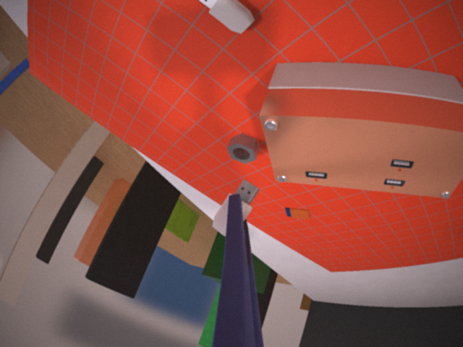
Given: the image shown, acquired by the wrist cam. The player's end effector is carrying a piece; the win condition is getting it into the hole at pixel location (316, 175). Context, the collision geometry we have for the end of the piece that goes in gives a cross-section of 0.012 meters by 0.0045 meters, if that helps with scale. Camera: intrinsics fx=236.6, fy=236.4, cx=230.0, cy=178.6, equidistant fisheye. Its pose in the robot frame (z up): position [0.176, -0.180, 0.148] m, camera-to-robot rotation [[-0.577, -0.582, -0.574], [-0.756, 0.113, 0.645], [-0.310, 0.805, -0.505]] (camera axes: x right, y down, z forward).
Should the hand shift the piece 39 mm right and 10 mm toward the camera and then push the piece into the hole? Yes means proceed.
No. Tilt the piece's rear end 19.2° right and 24.6° toward the camera, pivoting on its tip. Then make that move, and slide it straight in.
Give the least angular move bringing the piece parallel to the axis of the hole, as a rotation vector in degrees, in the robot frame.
[30, 9, 0]
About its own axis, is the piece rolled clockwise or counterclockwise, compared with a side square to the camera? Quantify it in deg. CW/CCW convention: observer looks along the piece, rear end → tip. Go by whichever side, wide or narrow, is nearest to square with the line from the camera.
Counterclockwise, 26.2°
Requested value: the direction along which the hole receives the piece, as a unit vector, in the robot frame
[0.00, 0.00, -1.00]
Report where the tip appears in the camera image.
(252, 184)
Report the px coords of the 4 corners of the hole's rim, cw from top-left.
(306, 171), (326, 173), (325, 178), (306, 176)
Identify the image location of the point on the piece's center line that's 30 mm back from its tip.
(226, 222)
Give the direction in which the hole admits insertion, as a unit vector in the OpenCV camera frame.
[0.31, -0.81, 0.51]
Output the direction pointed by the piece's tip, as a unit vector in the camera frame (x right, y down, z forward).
[0.55, -0.83, 0.03]
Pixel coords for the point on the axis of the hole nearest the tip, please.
(314, 190)
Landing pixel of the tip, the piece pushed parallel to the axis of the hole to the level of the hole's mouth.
(256, 170)
